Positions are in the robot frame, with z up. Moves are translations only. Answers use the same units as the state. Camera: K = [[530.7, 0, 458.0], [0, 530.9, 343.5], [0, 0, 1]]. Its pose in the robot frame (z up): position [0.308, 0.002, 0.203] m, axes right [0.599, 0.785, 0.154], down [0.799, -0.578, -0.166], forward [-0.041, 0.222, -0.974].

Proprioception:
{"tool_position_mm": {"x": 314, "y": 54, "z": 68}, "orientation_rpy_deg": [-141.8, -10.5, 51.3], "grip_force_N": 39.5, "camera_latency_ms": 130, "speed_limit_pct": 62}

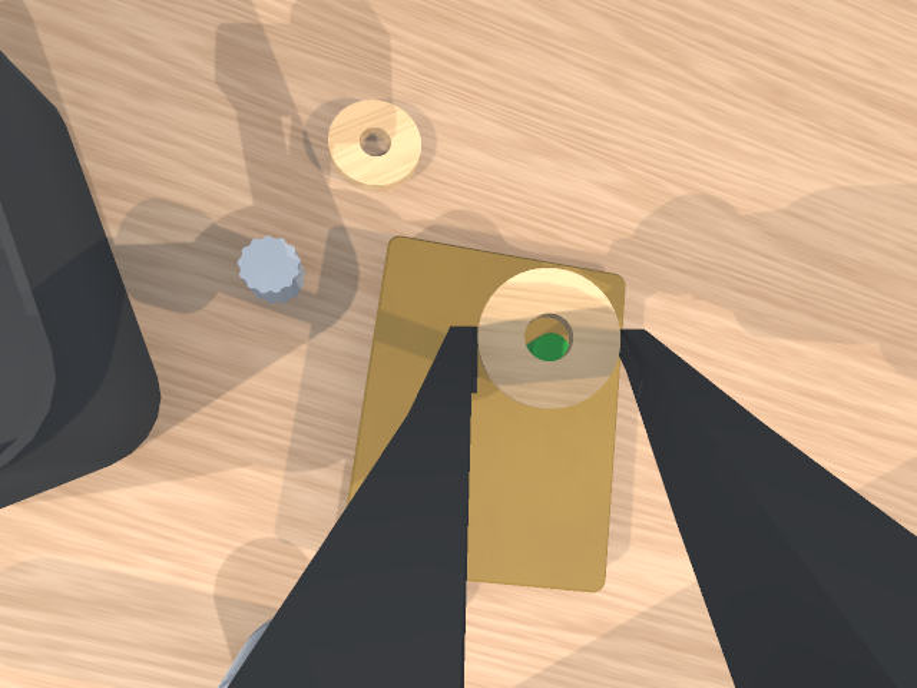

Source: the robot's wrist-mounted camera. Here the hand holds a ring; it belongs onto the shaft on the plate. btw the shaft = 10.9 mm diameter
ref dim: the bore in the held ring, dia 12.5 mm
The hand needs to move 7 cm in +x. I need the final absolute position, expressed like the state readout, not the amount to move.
{"x": 384, "y": 54, "z": 68}
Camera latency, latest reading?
130 ms
